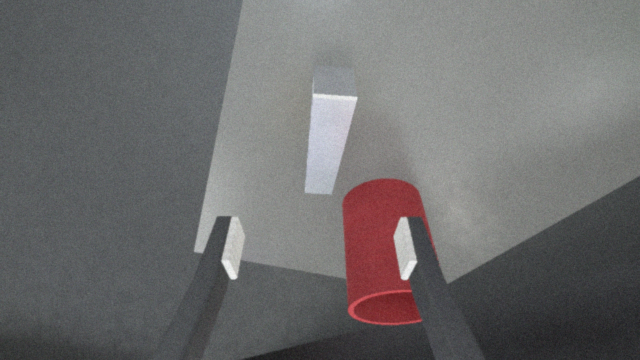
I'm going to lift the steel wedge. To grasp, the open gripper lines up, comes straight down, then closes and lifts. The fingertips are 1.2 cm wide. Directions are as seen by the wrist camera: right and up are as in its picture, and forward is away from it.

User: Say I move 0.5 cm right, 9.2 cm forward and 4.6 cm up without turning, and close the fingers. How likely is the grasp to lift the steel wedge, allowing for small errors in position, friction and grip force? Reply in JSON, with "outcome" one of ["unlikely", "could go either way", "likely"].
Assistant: {"outcome": "likely"}

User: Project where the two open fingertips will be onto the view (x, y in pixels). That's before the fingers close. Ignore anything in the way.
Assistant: (286, 134) and (368, 135)

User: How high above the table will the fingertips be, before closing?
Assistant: 0.8 cm
